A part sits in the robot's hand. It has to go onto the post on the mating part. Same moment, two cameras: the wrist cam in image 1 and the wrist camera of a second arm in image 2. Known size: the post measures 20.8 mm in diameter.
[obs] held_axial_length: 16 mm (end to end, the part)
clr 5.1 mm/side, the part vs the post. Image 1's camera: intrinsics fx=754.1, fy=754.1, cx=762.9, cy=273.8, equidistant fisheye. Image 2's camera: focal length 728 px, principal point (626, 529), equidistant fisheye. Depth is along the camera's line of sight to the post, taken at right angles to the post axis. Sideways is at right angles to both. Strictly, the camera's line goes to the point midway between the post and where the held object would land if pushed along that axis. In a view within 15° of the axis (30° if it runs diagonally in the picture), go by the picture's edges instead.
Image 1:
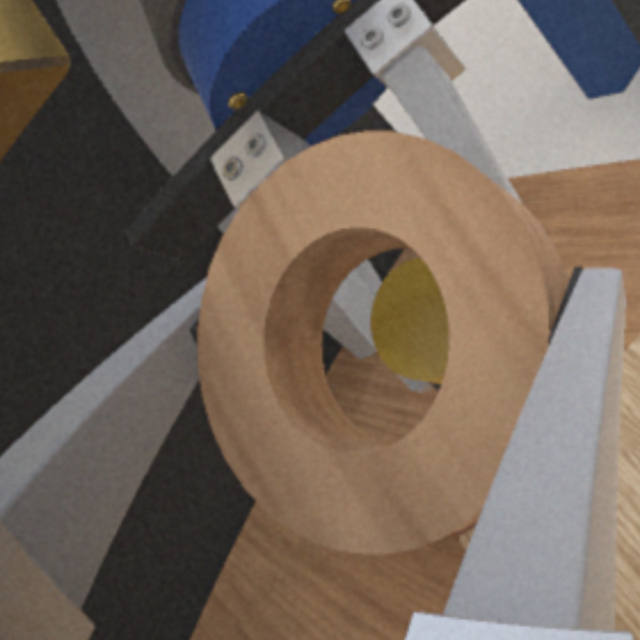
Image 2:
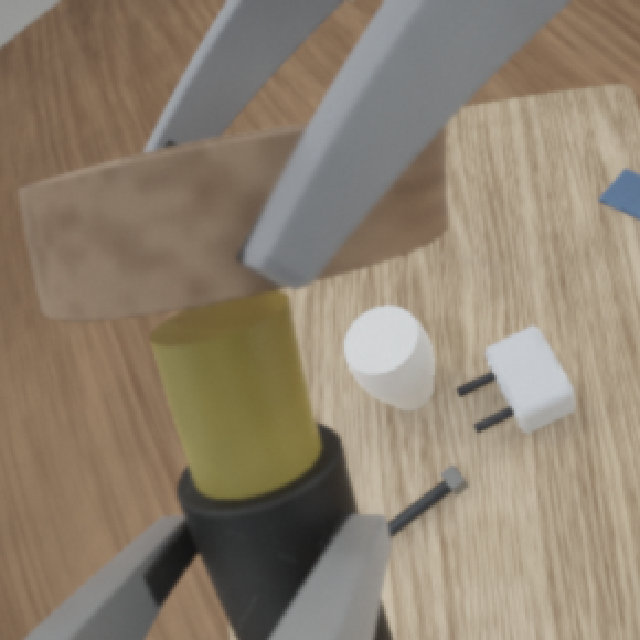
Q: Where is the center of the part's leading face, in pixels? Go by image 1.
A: (402, 345)

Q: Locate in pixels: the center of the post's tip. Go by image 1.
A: (423, 317)

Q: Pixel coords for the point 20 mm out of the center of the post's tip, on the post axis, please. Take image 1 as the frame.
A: (364, 297)

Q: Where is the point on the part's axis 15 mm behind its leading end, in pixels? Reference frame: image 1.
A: (354, 340)

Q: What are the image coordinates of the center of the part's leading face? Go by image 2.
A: (242, 251)

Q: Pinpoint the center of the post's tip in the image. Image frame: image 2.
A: (219, 315)

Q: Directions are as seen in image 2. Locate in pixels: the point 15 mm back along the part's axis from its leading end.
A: (231, 146)

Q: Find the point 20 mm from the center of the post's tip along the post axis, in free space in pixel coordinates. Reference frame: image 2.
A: (191, 176)

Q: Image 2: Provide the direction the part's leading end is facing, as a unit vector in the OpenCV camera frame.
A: [-0.03, 0.83, 0.56]

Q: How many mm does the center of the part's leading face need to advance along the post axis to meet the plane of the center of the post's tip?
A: 8 mm

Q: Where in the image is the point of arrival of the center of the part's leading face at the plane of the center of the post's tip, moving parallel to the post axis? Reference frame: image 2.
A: (252, 302)

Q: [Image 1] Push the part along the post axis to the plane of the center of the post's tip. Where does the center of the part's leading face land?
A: (422, 350)

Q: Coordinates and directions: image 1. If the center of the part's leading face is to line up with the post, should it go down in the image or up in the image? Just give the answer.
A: Up

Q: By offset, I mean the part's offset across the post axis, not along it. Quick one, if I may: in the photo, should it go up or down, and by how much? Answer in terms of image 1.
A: Up, 5 mm

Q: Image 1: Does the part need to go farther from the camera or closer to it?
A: Farther from the camera, by 2 mm.

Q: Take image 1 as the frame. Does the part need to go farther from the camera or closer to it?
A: Farther from the camera, by 2 mm.

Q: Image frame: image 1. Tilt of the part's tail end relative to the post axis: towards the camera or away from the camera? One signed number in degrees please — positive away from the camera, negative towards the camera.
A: -1
